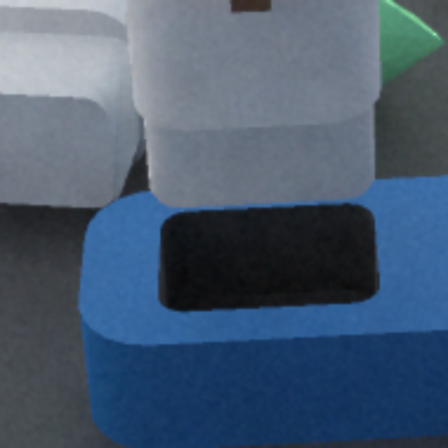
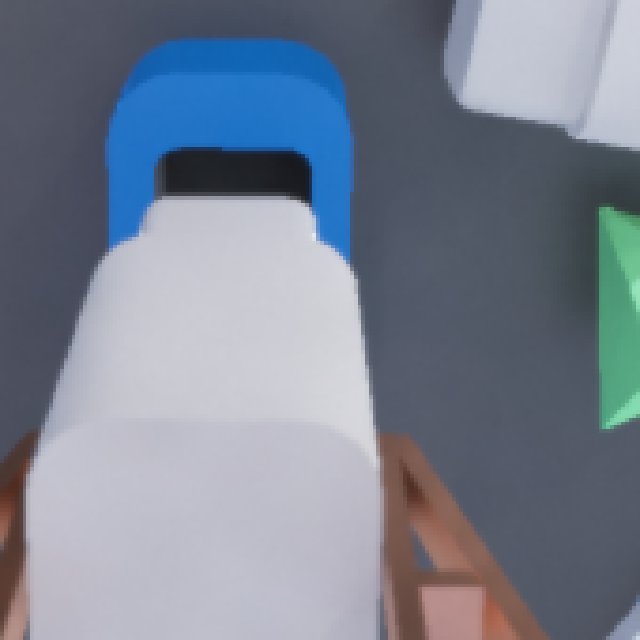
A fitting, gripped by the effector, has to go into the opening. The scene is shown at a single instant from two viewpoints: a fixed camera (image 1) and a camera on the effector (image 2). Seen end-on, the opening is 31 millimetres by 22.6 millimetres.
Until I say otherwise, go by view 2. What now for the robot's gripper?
It's lined up and straight, so push it straight in.
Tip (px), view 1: (262, 157)
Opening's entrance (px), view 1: (268, 255)
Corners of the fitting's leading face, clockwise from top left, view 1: (160, 118), (363, 108), (371, 198), (155, 209)
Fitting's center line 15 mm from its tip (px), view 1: (257, 66)
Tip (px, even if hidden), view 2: (229, 302)
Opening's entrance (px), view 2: (233, 250)
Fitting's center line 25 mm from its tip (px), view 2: (220, 398)
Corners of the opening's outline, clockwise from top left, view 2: (153, 147), (314, 148), (309, 348), (155, 347)
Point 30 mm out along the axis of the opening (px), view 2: (225, 348)
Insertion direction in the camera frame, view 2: [-0.02, -0.24, 0.97]
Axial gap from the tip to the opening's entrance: 17.2 mm
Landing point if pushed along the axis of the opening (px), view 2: (233, 250)
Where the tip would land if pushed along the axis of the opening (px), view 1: (268, 255)
